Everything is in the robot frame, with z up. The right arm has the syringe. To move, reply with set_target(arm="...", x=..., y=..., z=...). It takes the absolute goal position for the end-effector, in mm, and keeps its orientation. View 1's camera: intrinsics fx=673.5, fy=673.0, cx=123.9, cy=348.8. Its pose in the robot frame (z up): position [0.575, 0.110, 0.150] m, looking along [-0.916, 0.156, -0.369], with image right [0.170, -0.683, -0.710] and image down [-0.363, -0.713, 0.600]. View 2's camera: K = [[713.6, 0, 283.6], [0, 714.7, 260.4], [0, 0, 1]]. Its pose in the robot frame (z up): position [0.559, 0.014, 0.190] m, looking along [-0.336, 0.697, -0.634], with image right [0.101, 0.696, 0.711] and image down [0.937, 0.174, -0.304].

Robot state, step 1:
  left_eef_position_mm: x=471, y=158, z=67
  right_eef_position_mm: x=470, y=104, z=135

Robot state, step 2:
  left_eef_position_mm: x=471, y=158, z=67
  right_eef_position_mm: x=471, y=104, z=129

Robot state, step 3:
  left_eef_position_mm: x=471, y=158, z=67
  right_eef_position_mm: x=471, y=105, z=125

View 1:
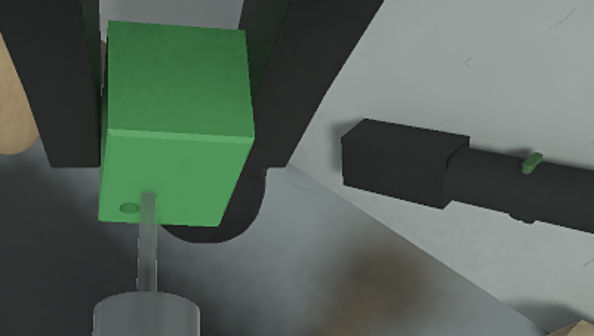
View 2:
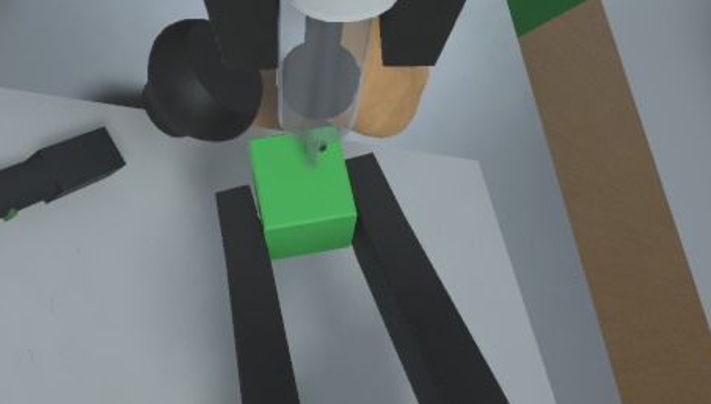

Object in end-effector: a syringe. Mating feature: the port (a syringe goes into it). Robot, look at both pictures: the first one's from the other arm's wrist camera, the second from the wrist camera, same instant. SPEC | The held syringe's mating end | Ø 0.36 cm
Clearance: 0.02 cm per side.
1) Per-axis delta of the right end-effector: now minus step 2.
x=0, y=1, z=-4
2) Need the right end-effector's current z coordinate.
125 mm
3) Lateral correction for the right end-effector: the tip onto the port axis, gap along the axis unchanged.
set_target(arm="right", x=466, y=107, z=127)
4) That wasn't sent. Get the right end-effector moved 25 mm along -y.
set_target(arm="right", x=471, y=80, z=125)
